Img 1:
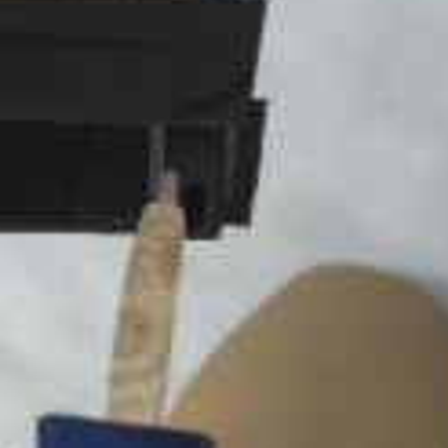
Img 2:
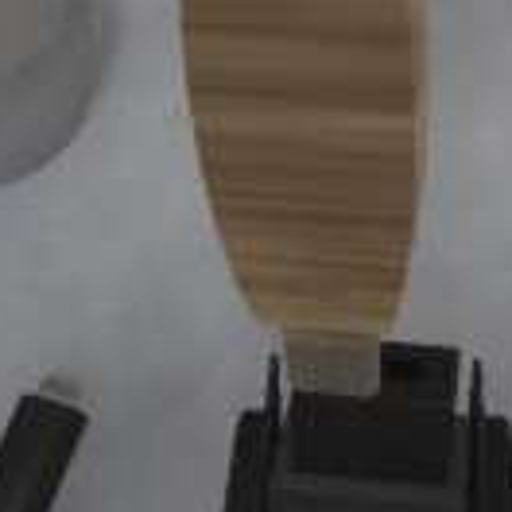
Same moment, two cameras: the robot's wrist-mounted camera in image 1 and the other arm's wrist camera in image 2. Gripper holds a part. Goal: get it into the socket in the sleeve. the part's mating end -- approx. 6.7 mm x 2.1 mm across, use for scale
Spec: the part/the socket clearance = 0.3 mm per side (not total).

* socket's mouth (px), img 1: (193, 208)
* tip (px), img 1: (168, 193)
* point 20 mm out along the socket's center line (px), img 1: (193, 343)
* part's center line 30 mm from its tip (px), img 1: (136, 395)
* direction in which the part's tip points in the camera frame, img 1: [0.15, -0.80, 0.58]
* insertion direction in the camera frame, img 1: [0.05, -0.84, 0.54]
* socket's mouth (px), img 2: (377, 366)
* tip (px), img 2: (334, 384)
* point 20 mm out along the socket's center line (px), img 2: (388, 116)
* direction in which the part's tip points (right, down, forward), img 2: [0.04, 0.73, 0.68]
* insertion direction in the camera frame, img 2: [-0.02, 0.79, 0.61]
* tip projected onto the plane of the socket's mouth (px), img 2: (334, 388)
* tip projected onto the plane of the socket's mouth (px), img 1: (169, 190)

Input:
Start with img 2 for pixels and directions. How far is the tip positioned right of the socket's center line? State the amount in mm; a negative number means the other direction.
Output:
-3.1

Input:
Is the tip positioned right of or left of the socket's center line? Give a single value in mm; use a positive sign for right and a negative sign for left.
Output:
-3.1

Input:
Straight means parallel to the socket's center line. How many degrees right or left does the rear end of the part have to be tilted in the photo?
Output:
4° right.

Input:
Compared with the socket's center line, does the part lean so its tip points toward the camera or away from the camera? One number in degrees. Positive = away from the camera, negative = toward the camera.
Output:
5

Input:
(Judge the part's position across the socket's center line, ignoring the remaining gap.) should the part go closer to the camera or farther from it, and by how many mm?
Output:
farther from the camera, 2.6 mm

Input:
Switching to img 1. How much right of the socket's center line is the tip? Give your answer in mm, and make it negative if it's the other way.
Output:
-2.8

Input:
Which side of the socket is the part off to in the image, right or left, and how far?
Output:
Left, 2.8 mm

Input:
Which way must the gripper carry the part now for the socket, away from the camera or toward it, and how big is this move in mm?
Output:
Away from the camera, 2.8 mm.
